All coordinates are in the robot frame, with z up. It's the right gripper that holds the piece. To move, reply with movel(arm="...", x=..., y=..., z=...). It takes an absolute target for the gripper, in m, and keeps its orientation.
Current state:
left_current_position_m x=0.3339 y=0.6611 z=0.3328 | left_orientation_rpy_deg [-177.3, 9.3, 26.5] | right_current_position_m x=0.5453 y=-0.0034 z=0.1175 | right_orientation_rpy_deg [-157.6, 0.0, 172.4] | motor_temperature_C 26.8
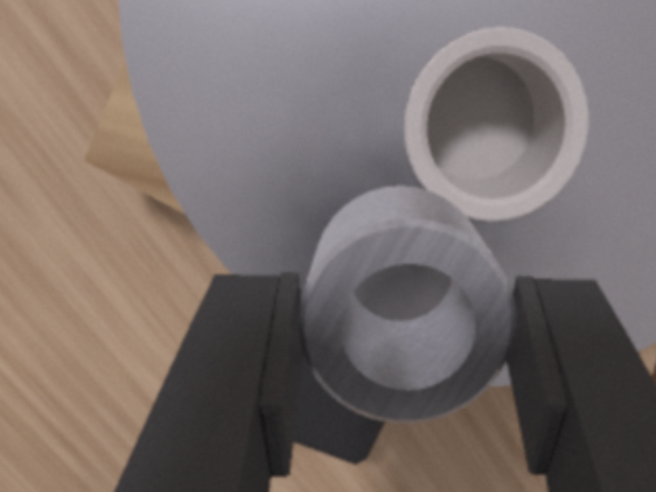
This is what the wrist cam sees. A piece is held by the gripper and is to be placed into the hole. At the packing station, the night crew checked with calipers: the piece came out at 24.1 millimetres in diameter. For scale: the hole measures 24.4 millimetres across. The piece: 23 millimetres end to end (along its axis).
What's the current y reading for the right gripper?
-0.0034 m
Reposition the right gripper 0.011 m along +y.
movel(arm="right", x=0.5453, y=0.0076, z=0.1175)
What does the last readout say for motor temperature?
26.8 C
